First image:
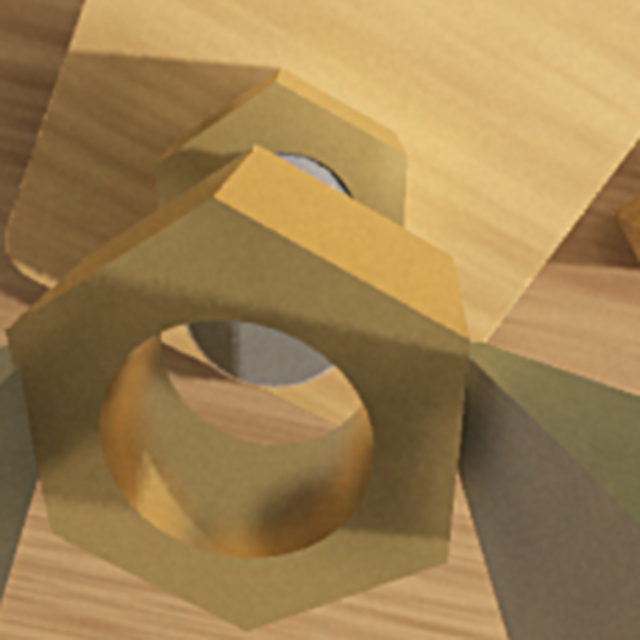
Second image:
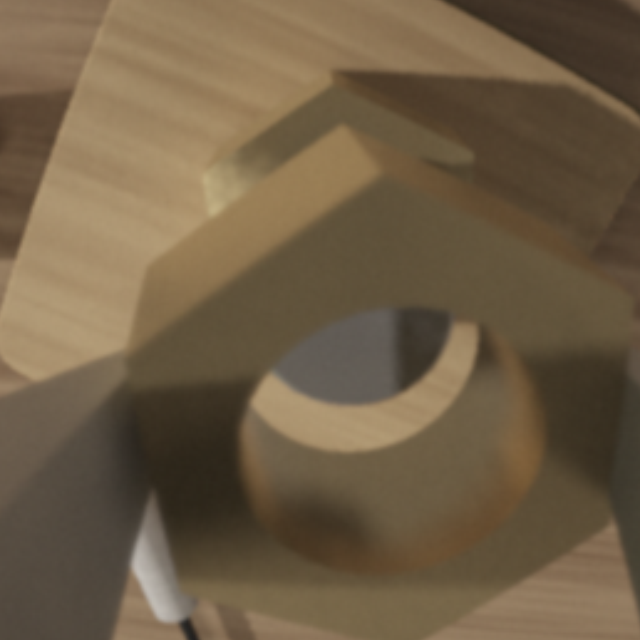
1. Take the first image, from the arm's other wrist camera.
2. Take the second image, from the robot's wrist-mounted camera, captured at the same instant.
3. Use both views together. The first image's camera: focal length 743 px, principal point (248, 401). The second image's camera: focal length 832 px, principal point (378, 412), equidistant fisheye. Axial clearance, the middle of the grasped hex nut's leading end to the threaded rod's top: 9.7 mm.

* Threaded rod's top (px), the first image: (272, 307)
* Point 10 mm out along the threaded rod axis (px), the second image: (357, 358)
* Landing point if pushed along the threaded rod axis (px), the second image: (353, 308)
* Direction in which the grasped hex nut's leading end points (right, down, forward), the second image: [-0.17, -0.48, 0.86]
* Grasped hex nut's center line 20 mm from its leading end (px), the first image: (233, 447)
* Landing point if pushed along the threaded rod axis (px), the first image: (271, 317)
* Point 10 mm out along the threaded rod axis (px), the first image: (267, 342)
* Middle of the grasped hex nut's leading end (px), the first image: (267, 351)
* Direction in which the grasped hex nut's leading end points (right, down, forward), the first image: [0.17, -0.49, 0.86]
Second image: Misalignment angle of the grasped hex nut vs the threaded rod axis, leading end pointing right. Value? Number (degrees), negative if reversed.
-6
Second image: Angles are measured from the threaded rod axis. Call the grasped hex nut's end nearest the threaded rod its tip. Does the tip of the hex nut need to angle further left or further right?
Further right
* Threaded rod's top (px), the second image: (353, 318)
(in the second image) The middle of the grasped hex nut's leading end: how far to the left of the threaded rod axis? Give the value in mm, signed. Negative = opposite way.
-0.2
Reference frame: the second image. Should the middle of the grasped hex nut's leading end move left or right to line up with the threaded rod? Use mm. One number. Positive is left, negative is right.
0.2
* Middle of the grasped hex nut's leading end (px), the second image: (358, 345)
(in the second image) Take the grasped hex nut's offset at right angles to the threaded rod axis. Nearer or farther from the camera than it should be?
nearer
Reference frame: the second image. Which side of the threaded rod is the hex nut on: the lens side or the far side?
the lens side
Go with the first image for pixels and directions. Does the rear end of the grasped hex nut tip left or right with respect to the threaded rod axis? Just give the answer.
Left
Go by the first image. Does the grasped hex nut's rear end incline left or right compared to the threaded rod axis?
Left
